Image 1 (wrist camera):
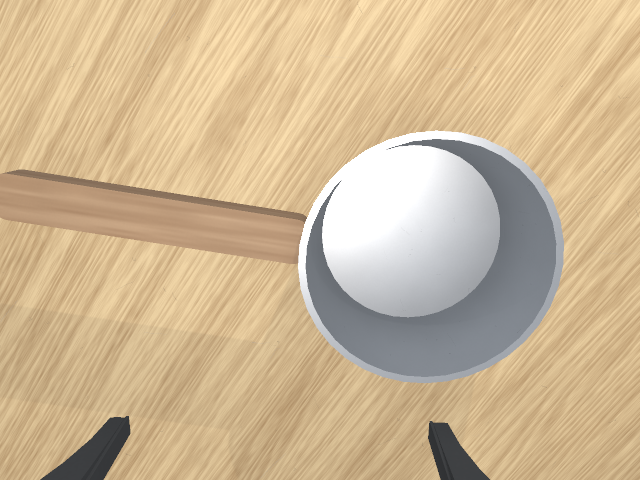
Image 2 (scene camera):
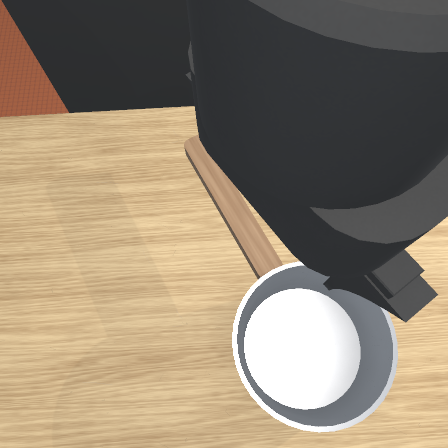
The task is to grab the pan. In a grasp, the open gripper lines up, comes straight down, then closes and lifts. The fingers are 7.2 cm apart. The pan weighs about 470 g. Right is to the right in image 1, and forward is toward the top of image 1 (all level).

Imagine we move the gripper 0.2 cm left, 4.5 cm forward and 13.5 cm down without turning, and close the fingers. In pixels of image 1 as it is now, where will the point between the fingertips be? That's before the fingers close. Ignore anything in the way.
[297, 166]

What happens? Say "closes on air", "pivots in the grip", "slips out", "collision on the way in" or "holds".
pivots in the grip

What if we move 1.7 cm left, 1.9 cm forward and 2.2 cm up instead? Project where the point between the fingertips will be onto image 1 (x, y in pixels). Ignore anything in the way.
[177, 413]

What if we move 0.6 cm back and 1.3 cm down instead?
[283, 414]

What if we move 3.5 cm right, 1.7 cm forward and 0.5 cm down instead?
[425, 354]

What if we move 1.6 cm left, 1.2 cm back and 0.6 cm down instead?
[219, 451]

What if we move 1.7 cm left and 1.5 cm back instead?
[213, 479]

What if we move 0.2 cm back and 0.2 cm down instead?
[279, 429]

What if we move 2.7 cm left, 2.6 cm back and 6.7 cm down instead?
[225, 374]
